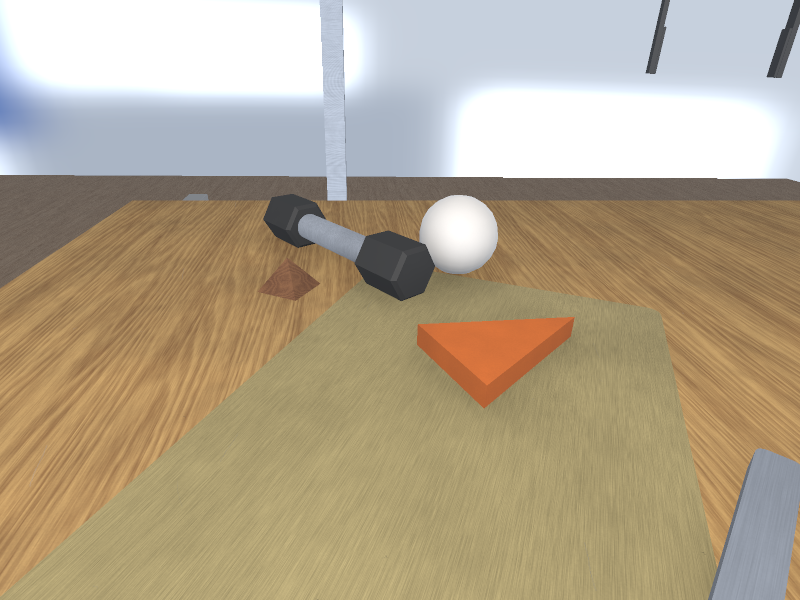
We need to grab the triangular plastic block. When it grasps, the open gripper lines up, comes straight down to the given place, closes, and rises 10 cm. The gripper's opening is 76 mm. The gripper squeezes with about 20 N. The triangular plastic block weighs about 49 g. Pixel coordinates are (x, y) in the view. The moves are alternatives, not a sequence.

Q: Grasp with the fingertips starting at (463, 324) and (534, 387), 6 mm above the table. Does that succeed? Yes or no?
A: Yes

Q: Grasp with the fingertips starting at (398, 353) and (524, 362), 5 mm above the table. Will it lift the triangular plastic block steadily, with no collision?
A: No

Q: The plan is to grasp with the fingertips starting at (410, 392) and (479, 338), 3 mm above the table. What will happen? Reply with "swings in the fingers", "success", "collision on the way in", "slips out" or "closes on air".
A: collision on the way in
